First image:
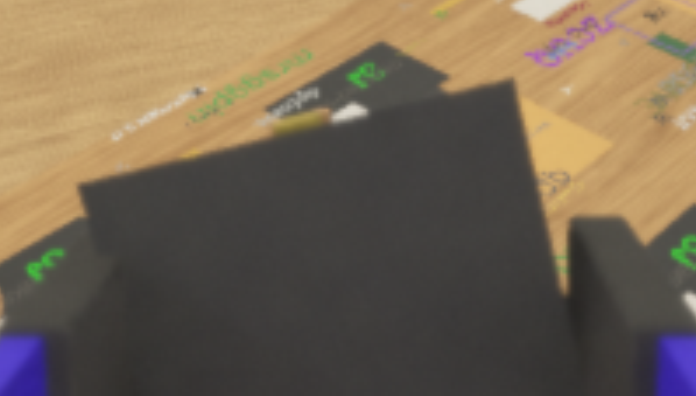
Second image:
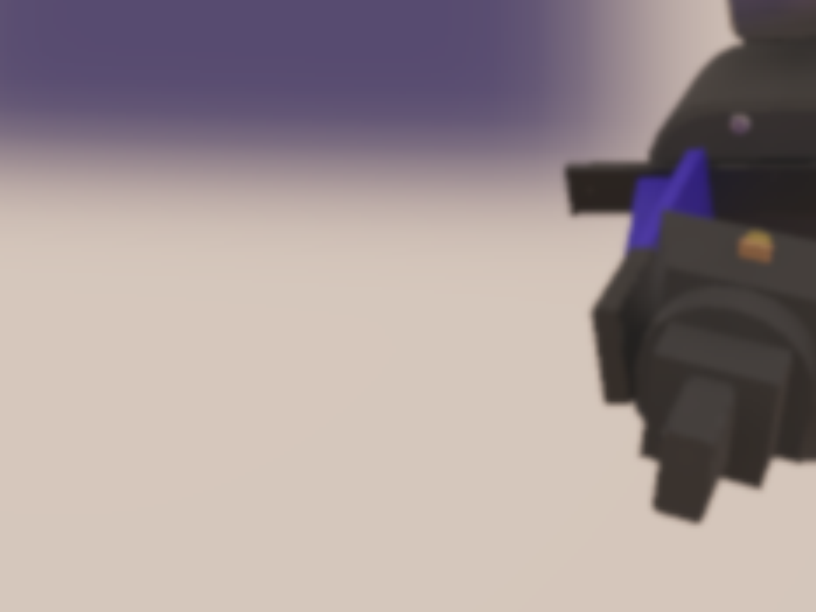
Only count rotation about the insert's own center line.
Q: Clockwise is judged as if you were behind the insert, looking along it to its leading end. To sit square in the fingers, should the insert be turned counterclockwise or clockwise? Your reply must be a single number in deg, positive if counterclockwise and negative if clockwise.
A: -14
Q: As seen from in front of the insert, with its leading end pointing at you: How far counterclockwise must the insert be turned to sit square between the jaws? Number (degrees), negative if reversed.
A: 14
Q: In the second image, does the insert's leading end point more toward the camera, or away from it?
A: Toward
